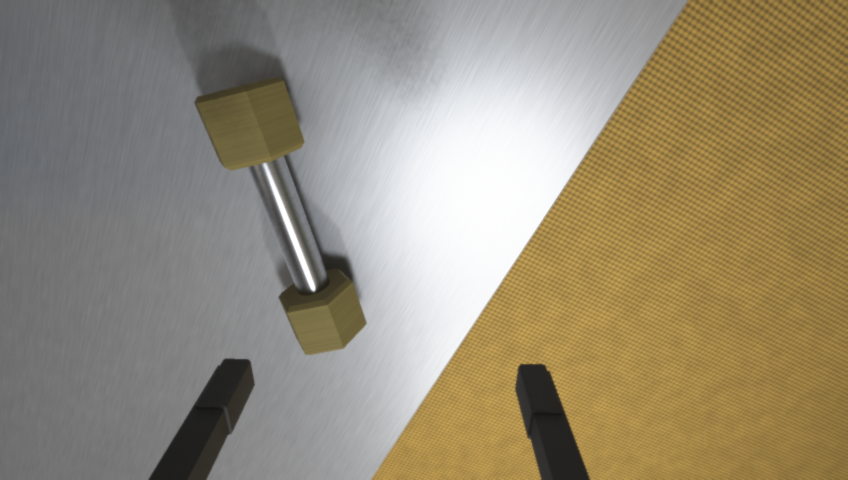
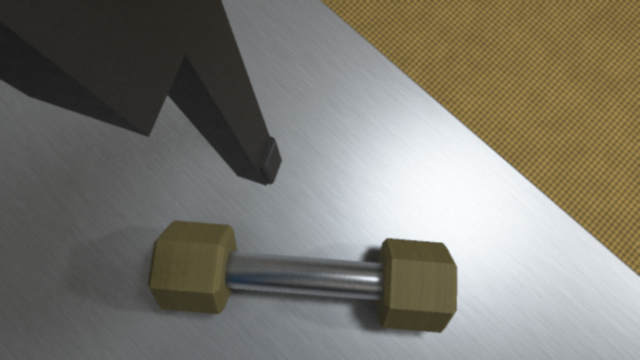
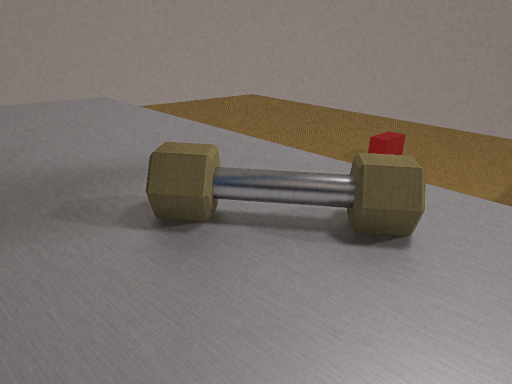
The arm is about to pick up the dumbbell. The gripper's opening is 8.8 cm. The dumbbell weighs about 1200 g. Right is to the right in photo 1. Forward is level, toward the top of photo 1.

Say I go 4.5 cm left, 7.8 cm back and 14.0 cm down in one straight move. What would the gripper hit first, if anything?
Nothing
